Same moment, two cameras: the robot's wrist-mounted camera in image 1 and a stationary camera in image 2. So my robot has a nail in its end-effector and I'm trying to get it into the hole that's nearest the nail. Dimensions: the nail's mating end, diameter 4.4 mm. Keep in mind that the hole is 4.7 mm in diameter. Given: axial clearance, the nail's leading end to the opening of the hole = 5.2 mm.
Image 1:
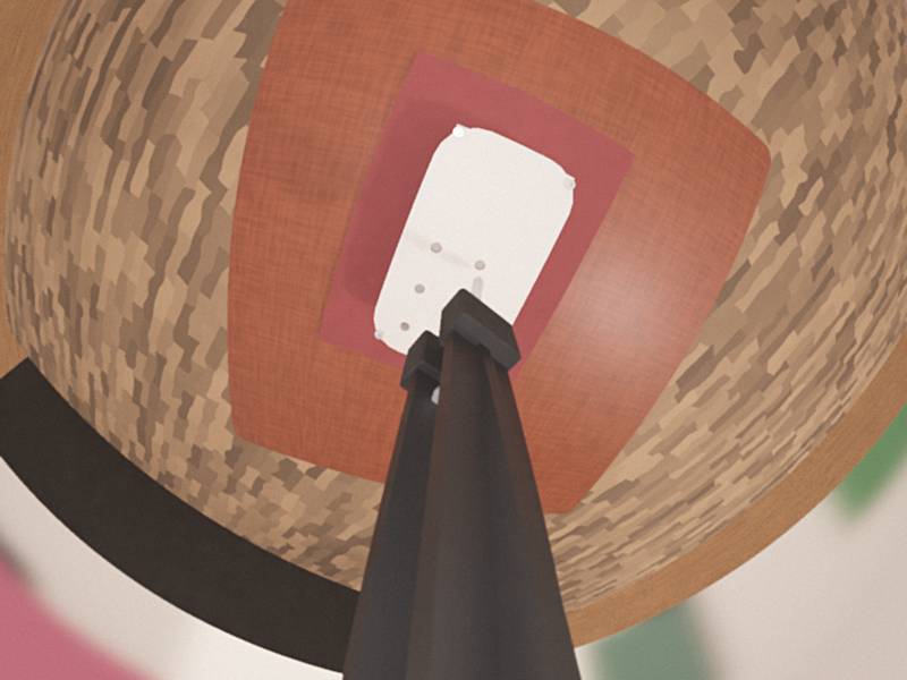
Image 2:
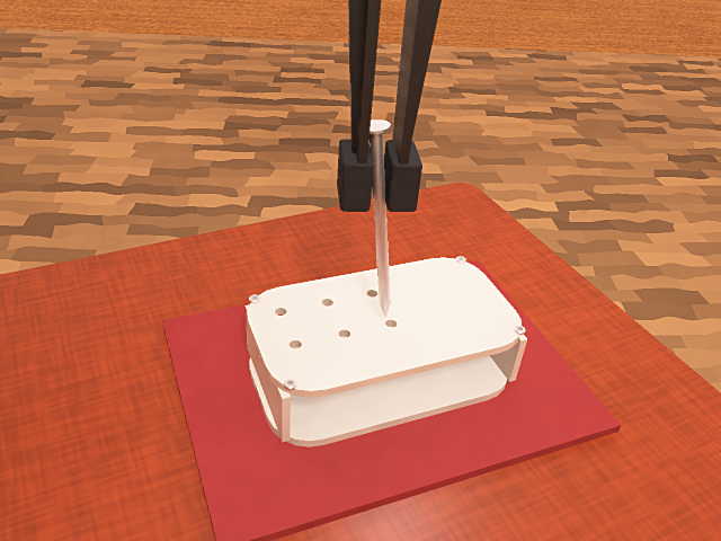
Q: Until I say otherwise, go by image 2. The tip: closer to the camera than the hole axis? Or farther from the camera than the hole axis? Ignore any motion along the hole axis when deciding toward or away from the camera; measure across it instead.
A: closer
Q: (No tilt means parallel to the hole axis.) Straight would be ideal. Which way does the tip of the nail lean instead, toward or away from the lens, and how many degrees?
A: Toward the lens, 2°
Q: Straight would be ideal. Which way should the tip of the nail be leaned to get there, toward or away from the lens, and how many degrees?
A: Away from the lens, 2°
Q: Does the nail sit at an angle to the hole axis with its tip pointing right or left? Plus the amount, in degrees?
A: 8 degrees right
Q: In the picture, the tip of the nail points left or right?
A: right
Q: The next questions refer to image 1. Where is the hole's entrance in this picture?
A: [479, 265]
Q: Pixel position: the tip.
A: [479, 276]
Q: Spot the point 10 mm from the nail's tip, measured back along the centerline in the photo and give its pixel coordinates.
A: [477, 285]
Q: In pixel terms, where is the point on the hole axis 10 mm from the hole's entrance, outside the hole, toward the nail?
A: [481, 272]
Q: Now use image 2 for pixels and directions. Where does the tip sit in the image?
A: [385, 316]
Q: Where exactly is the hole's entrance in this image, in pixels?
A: [391, 323]
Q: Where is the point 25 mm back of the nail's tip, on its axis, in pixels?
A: [382, 262]
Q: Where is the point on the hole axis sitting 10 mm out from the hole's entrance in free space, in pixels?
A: [393, 304]
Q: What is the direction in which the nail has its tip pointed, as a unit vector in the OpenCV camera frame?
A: [0.06, 0.83, 0.56]
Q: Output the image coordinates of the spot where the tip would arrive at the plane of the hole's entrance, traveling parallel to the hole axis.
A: [384, 326]
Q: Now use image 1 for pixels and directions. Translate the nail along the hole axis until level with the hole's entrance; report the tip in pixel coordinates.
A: [478, 272]
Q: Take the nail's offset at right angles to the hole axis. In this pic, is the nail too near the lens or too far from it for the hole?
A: Too far
